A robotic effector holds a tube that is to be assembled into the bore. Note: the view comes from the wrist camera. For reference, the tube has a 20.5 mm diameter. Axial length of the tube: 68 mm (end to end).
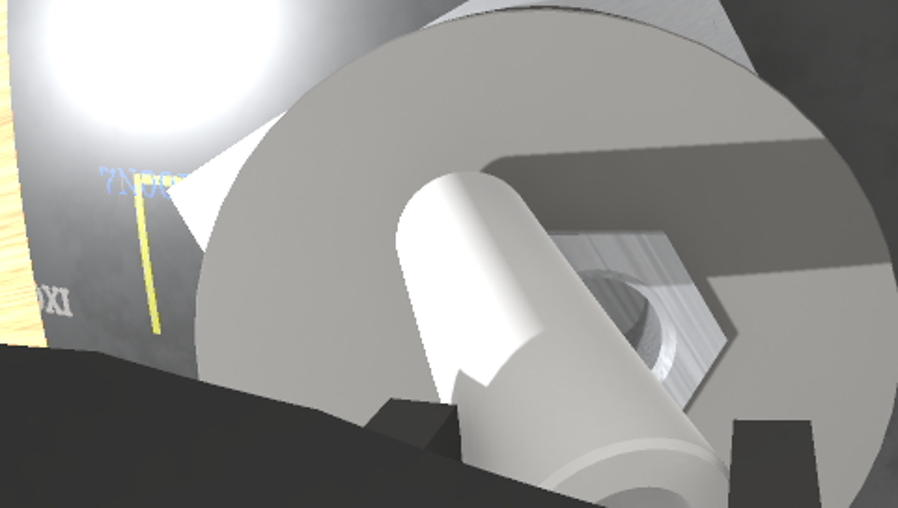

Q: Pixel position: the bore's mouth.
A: (597, 344)

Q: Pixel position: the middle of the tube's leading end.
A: (465, 238)

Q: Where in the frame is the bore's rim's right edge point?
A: (663, 345)

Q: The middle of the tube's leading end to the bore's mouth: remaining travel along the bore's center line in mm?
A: 3.0 mm

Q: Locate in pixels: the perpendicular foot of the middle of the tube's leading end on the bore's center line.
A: (598, 352)

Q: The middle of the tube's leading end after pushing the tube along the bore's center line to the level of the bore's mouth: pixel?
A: (467, 232)

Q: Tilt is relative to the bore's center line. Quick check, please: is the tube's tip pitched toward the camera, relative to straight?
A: Yes

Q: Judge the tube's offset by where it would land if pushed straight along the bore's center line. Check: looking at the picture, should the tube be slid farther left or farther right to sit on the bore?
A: Farther right

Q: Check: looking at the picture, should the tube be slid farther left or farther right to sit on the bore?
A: Farther right

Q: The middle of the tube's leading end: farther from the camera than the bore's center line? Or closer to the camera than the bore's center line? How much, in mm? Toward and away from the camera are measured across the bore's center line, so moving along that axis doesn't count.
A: Closer, 17.2 mm

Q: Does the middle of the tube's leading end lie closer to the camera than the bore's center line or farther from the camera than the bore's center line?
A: Closer

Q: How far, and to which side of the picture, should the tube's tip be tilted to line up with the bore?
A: 15° to the right

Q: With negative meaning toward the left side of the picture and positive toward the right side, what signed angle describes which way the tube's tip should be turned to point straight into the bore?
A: +15°

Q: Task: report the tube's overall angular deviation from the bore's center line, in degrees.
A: 16°
